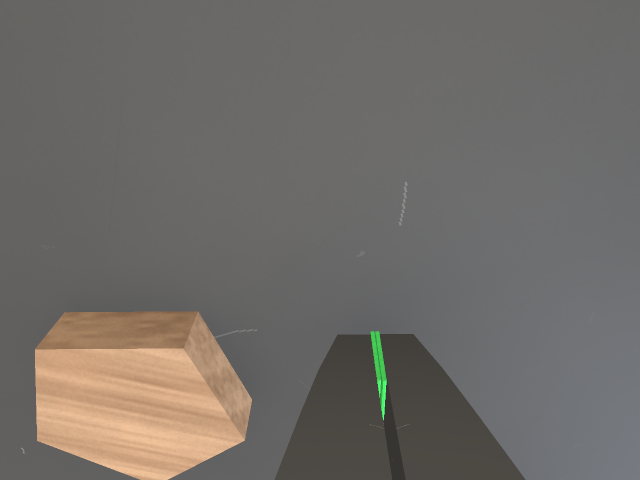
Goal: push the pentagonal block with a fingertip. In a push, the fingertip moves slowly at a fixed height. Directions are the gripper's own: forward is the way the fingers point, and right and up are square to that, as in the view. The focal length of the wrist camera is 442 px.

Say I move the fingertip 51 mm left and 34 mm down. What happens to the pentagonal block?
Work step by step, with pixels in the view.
The push goes from (373, 350) to (189, 442).
In the view, it goes mostly left.
The center of mass is at (142, 396).
The push's line passes below the center of mass.
Pushing left, below the center of mass, turns it clockwise.
Answer: It slides, and turns clockwise by about 50° (seen from above).
